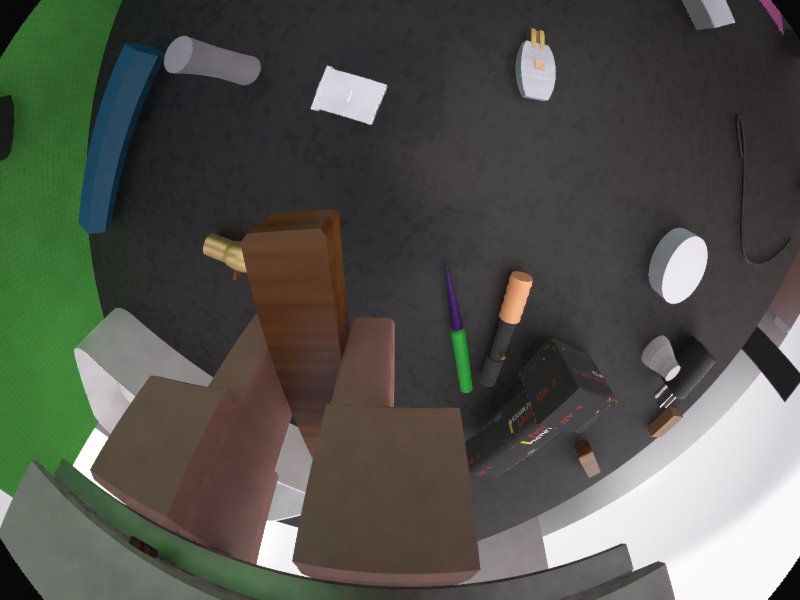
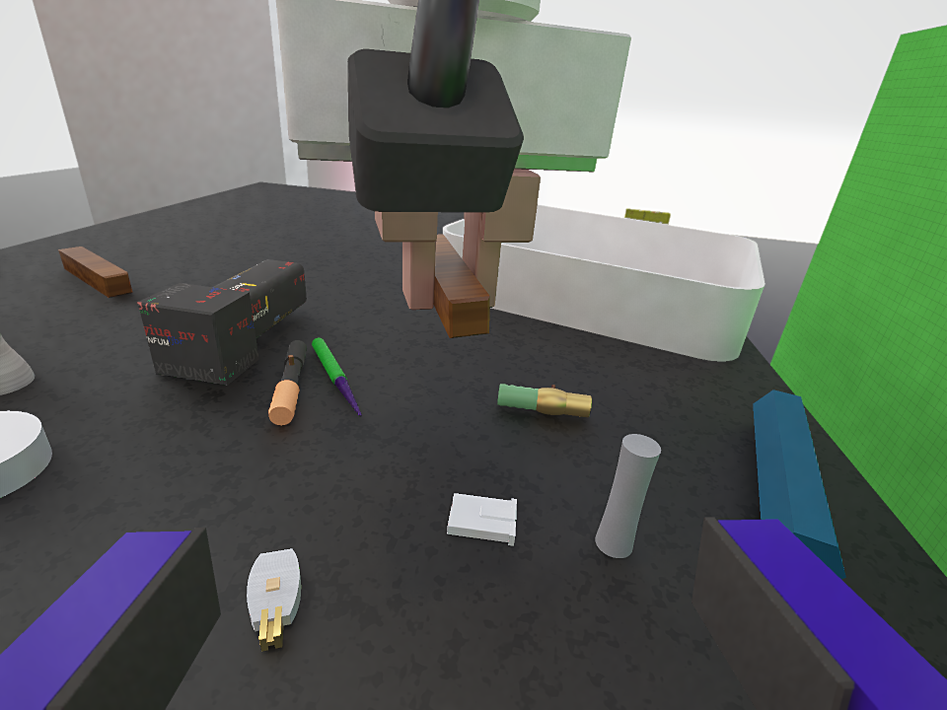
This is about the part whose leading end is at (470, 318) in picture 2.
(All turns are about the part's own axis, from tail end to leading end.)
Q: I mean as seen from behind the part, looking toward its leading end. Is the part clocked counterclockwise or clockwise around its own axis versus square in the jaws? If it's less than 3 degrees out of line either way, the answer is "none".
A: clockwise
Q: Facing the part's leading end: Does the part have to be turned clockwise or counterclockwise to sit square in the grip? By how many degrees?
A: 4 degrees clockwise
